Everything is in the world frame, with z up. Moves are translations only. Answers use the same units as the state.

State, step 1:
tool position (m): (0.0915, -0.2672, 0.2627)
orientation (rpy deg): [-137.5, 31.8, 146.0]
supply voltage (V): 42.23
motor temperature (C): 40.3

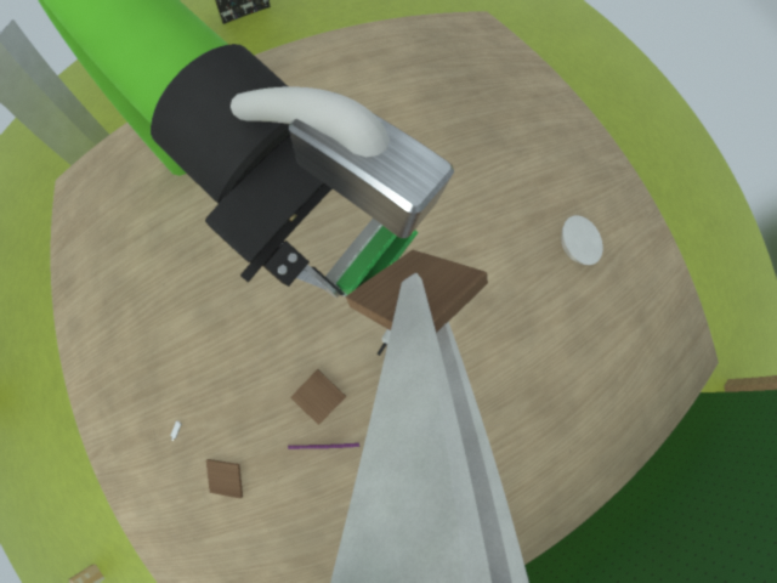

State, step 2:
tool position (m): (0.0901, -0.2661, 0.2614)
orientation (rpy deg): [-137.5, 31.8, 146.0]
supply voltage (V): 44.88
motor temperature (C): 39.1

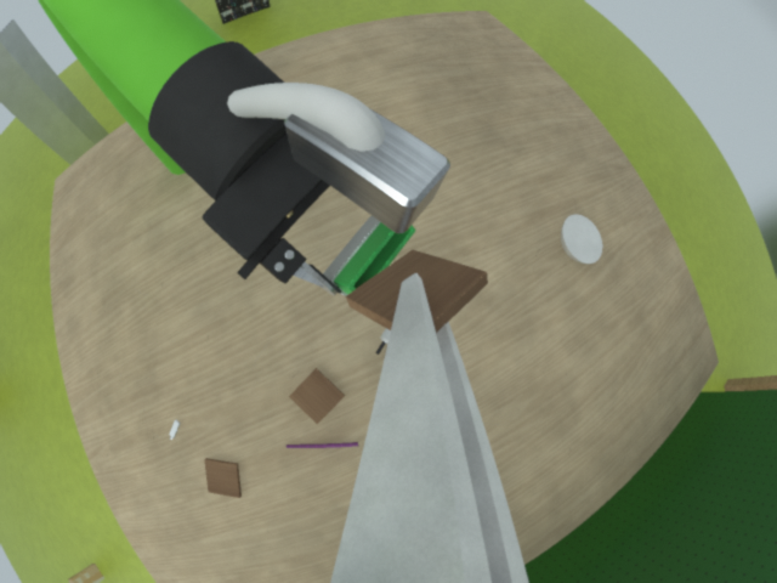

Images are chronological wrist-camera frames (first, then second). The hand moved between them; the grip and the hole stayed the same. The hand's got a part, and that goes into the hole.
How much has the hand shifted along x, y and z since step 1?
(-0.0014, 0.0011, -0.0013)
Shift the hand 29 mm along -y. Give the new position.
(0.0901, -0.2951, 0.2614)
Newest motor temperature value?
39.1 C
